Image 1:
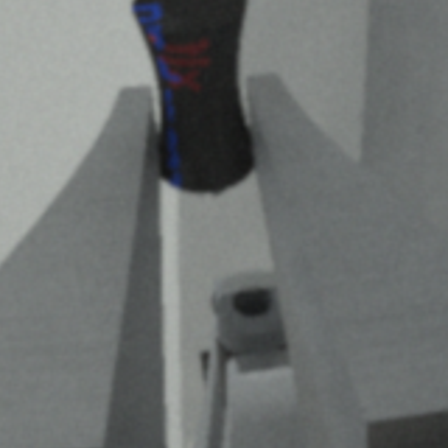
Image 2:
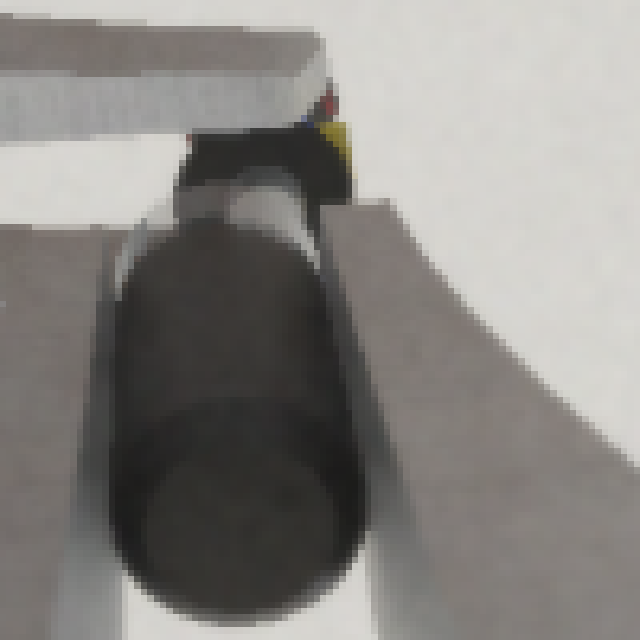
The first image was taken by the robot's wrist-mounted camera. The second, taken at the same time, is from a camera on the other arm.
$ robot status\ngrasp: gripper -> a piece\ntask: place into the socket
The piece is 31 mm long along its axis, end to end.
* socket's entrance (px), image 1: [252, 300]
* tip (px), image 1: [209, 183]
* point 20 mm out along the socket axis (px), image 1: [247, 217]
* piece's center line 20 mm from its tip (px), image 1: [197, 73]
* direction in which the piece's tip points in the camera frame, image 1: [0.07, 0.79, 0.60]
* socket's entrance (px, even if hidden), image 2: [218, 280]
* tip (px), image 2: [265, 223]
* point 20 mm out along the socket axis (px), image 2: [209, 183]
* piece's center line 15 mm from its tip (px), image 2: [261, 163]
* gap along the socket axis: 23.9 mm
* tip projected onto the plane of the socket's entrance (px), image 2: [284, 343]
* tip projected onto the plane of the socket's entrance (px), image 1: [219, 286]
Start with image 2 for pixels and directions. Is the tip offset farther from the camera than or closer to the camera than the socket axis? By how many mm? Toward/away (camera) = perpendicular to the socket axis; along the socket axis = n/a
5.0 mm farther
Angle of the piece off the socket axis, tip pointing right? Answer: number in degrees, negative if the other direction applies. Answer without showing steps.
-2
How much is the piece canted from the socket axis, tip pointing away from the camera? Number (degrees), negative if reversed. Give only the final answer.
0
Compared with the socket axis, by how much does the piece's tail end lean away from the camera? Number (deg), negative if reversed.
0
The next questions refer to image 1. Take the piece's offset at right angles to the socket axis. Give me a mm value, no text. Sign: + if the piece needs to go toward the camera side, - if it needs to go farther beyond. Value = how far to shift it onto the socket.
3.6
